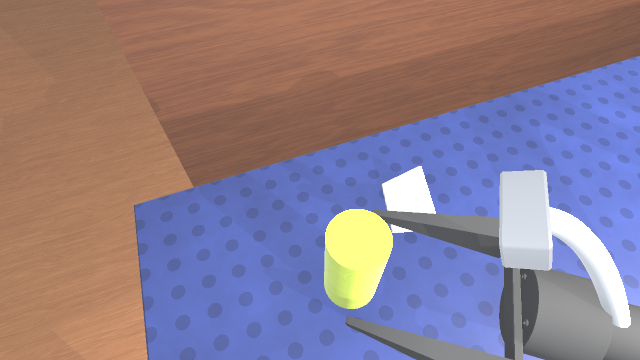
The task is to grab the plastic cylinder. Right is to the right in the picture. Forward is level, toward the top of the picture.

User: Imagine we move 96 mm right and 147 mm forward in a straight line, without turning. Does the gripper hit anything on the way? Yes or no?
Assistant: Yes
